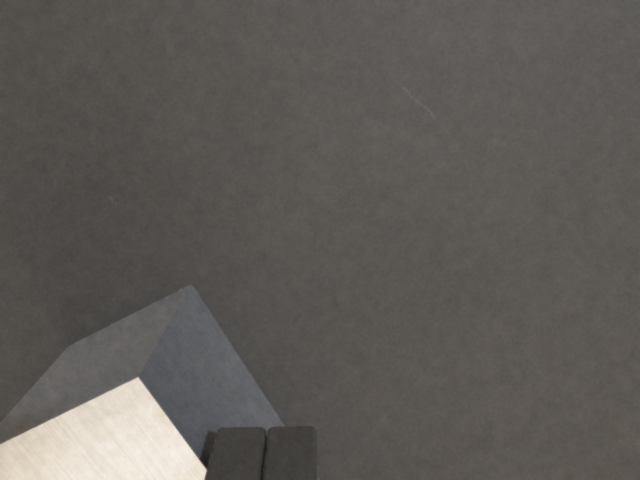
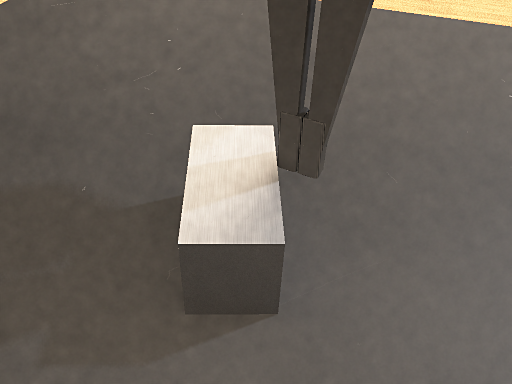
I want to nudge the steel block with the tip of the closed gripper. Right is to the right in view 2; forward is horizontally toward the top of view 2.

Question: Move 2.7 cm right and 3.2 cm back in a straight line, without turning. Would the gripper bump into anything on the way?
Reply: No
